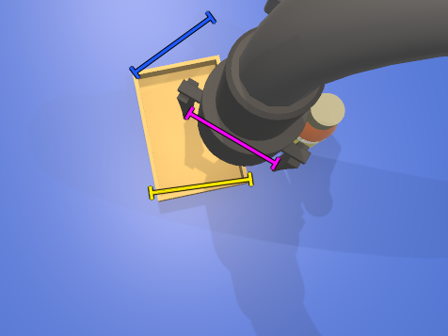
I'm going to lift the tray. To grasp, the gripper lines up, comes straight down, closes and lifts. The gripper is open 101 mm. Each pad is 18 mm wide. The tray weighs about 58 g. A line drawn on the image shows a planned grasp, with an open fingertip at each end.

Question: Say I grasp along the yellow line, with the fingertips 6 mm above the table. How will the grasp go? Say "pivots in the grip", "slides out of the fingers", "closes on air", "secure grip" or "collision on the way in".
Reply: secure grip
